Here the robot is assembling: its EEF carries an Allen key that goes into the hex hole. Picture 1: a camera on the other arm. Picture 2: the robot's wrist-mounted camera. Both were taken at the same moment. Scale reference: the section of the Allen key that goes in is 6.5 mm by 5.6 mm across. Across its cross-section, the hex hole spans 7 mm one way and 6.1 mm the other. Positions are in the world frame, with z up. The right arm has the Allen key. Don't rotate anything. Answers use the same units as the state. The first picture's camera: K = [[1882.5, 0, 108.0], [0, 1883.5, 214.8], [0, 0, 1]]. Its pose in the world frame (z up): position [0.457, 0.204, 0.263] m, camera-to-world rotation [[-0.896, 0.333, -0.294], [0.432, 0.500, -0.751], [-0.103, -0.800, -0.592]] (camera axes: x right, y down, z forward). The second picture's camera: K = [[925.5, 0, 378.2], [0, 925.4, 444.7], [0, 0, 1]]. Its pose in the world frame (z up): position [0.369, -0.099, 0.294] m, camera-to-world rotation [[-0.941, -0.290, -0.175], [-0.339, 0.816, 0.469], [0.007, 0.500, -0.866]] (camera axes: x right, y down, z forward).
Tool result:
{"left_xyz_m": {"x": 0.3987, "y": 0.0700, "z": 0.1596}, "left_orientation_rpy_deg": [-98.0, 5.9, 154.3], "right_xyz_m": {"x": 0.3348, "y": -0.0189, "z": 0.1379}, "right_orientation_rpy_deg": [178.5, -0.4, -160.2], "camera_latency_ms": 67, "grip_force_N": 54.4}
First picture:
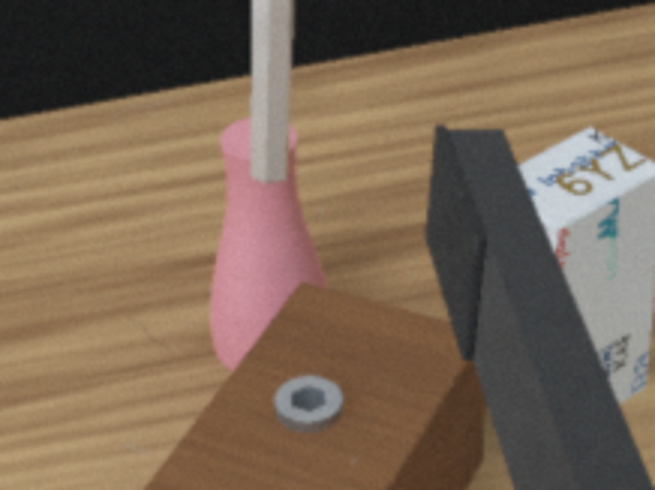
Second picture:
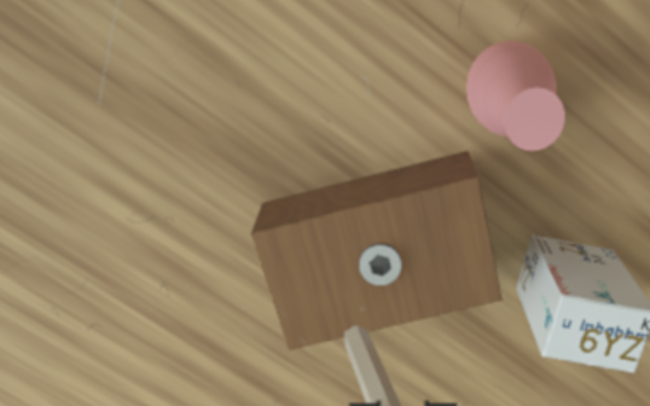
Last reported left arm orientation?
[-98.0, 5.9, 154.3]
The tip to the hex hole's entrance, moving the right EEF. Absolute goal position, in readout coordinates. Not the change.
{"x": 0.3288, "y": -0.0209, "z": 0.0856}
